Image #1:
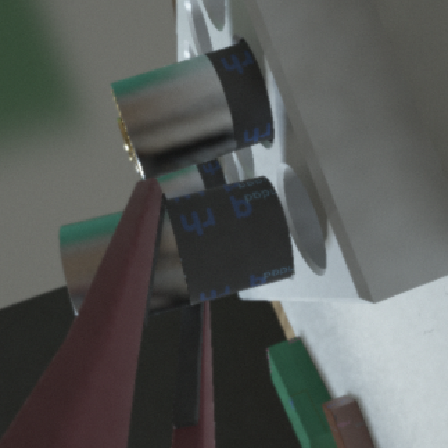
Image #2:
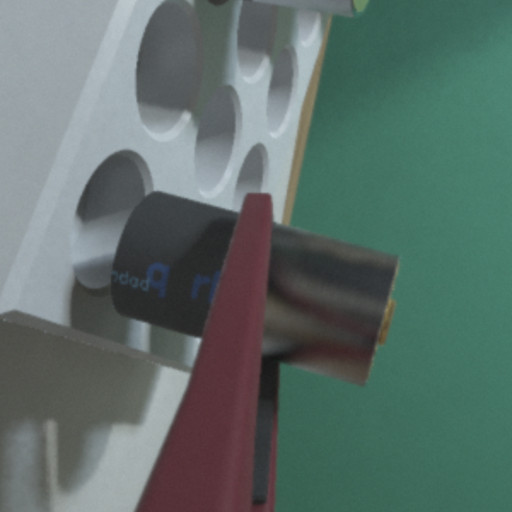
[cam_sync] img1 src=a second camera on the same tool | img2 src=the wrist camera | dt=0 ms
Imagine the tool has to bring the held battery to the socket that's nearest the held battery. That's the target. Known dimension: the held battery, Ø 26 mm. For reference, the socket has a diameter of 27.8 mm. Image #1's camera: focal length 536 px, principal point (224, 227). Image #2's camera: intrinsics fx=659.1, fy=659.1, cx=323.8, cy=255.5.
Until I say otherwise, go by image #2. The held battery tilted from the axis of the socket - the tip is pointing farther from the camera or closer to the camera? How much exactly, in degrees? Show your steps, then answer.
If it were straight, the held battery would be seen about 64° from end-on
It's seen about 68° from end-on
Its tail end leans 68 - 64 = 4° farther from the camera, so its tip points closer to the camera
Answer: closer, 4°
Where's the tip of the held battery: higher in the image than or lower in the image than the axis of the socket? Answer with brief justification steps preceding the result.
Tip at (141, 253), socket at (116, 224)
Gap along the axis ≈ 7.4 mm
Pushed straight in, it lands at (109, 245)
Its miss has a component of 22.1 px down in the image
Scale that way ≈ 4.93 px/mm
Offset = 22.1 / 4.93 = 4.5 mm
Answer: lower
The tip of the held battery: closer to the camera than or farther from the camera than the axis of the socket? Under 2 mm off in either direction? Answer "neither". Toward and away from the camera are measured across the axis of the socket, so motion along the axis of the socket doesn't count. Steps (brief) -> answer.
Image #2: tip at (141, 253), socket at (116, 224)
Image #1: tip at (276, 226), socket at (299, 219)
Let g be the gap along the axis, d the offset away from image #2's camera, and s the offset downward in image #2
s ≈ 4.5 mm
In image #2 it looks 6.0 mm out along the axis: 0.87 g + 0.48 d - 0.01 s = 6.0
In image #1 it looks -0.4 mm across the axis (down is positive): -0.97 d - 0.24 s = -0.4
Solving: g = 7.3 mm, d = -0.7 mm
Answer: neither
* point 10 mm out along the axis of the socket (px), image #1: (263, 232)
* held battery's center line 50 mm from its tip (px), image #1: (74, 279)
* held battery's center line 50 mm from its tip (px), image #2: (384, 321)
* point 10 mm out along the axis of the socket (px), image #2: (161, 234)
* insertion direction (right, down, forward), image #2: [-0.95, -0.23, 0.20]
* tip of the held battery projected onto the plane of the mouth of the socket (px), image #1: (303, 216)
